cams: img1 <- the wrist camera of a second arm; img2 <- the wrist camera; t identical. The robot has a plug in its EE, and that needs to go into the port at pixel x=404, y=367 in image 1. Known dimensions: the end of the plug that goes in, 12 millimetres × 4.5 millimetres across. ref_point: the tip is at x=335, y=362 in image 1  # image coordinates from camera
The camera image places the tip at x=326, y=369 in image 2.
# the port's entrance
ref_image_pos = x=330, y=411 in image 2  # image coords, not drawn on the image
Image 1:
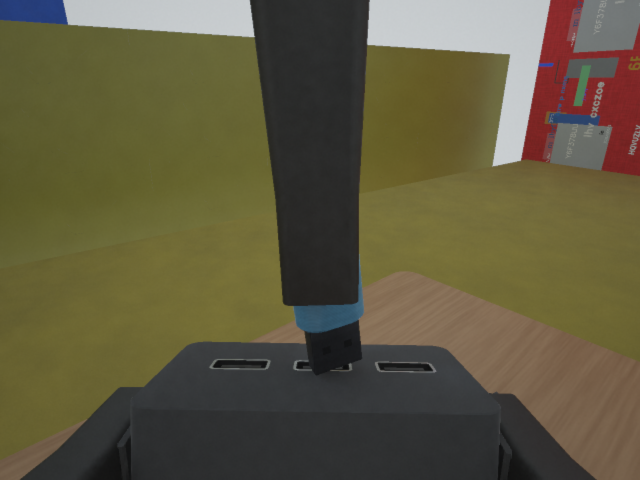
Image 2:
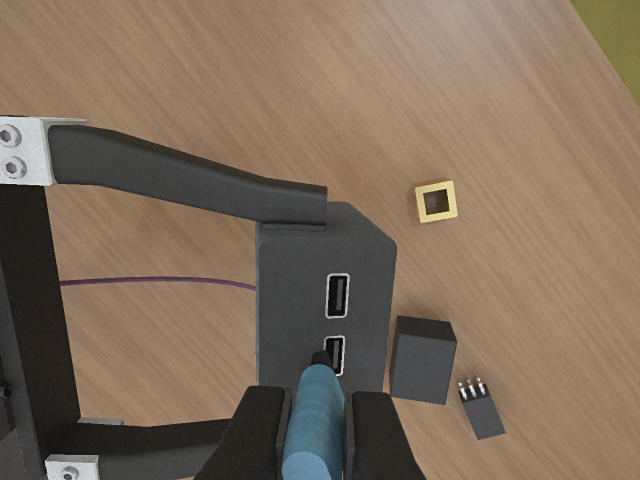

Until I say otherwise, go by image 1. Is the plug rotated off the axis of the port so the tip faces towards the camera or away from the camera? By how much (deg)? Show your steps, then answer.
Tip at x=335, y=362
10 mm back along its center line: x=331, y=325
If it were straight, that would be at x=336, y=320
The difference has a component of 3.4 px towards the camera
At about 1.23 px/mm, that's 3.4 / 1.23 = 2.8 mm
Its tail end leans asin(2.8 / 10) = 16° that way, so its tip points away from the camera
=> Away, 16°
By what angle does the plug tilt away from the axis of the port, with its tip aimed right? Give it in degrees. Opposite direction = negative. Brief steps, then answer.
Tip at x=335, y=362
10 mm back along its center line: x=331, y=325
If it were straight, that would be at x=336, y=320
The difference has a component of 4.0 px left
At about 4.32 px/mm, that's 4.0 / 4.32 = 0.9 mm
Its tail end leans asin(0.9 / 10) = 5° that way, so its tip points right
=> 5
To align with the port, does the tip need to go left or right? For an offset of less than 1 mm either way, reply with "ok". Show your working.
Tip at x=335, y=362, port at x=404, y=367
Gap along the axis ≈ 1.7 mm
Pushed straight in, it lands at x=335, y=369
Its miss has a component of 69.0 px left
Scale that way ≈ 4.23 px/mm
Offset = 69.0 / 4.23 = 16.3 mm
=> Right
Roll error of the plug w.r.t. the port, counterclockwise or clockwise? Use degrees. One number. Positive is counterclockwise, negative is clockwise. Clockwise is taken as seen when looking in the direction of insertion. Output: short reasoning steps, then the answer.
Across its tip, its midline runs from x=312, y=371 to x=358, y=354
Matched to the port, that would run from x=310, y=365 to x=361, y=360
So it's rolled about 21° counterclockwise
=> 21
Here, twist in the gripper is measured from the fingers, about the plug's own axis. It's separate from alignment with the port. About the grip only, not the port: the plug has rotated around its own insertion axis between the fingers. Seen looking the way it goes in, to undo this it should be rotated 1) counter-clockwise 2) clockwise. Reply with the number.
2
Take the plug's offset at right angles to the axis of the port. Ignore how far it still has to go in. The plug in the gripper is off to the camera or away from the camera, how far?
To the camera, 4.7 mm.
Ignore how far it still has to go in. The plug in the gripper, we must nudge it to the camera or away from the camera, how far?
Away from the camera, 4.7 mm.
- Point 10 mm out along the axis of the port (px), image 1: x=406, y=326
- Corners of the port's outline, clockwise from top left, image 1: x=377, y=362, x=428, y=363, x=434, y=371, x=380, y=370
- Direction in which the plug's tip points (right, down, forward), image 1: [0.11, 0.94, 0.32]
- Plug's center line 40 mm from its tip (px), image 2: x=312, y=466
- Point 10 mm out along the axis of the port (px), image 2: x=337, y=435
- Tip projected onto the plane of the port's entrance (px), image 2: x=325, y=365
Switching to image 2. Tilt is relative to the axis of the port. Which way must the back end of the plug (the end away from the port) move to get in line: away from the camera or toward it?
Away from the camera
